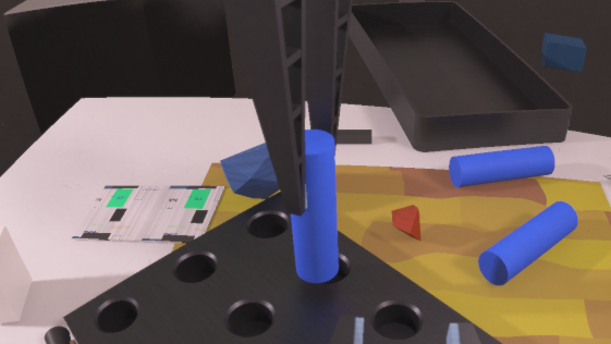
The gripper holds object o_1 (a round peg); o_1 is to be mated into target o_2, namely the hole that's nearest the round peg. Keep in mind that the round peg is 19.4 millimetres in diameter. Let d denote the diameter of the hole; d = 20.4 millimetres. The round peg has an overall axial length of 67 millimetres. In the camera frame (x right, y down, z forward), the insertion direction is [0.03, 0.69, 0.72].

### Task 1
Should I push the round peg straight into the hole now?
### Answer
No. Move the round peg 4.3 mm to the right and 8.3 mm away from the viewer. Then guide it straight in.
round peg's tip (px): (317, 268)
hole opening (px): (326, 267)
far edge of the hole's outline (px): (325, 252)
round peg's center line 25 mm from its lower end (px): (314, 226)
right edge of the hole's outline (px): (347, 265)
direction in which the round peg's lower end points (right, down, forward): [0.03, 0.69, 0.72]
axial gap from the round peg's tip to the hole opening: 7.7 mm
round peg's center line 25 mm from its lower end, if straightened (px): (314, 226)
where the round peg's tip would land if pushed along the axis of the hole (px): (318, 279)
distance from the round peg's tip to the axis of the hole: 9.4 mm
